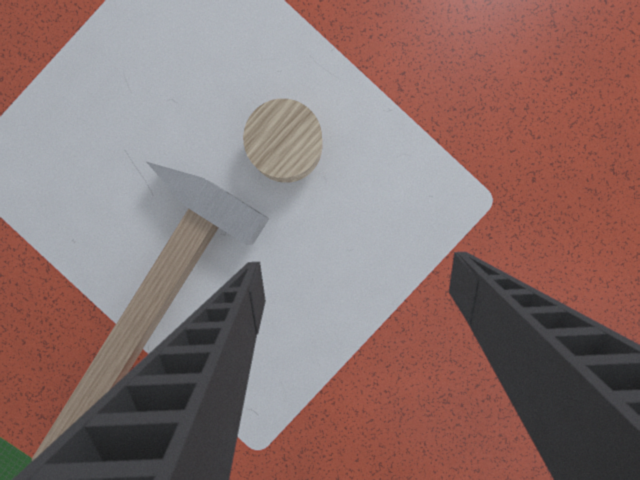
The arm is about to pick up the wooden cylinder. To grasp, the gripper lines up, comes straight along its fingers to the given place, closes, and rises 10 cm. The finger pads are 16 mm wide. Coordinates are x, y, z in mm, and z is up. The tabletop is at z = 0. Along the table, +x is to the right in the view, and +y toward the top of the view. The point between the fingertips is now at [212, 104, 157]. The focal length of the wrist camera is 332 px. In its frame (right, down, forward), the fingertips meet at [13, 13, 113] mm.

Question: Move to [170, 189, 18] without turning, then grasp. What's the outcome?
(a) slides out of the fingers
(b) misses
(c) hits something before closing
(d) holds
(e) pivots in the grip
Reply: d
